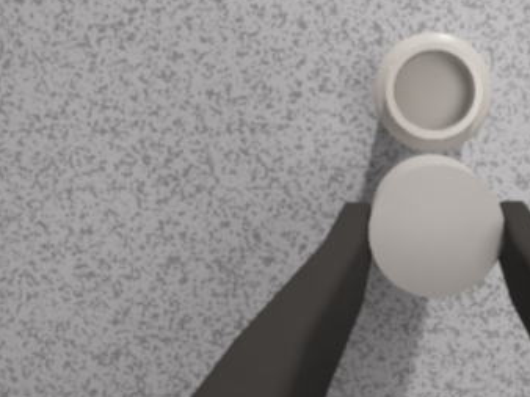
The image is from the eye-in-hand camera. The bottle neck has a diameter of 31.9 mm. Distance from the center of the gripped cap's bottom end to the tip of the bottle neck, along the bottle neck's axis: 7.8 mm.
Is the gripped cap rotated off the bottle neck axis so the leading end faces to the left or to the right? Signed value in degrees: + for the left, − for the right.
3

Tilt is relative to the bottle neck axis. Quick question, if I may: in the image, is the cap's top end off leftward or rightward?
It is off 3° rightward.

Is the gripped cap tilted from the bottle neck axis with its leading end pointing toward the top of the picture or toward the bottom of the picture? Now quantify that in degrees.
Up, 1°

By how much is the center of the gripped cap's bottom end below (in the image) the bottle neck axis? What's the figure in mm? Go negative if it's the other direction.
37.6

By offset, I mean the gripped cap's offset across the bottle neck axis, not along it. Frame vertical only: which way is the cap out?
Toward the bottom

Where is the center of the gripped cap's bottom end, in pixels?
(430,212)

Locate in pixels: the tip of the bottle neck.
(434,90)

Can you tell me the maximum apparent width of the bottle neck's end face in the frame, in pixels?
97 px

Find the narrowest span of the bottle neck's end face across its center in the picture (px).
96 px

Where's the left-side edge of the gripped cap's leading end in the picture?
(372,212)

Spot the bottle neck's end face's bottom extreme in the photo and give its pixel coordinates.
(434,139)

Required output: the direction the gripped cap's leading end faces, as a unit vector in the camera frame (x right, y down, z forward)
[-0.04, -0.12, 0.99]

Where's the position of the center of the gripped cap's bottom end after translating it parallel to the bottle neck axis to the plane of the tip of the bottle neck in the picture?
(430,208)
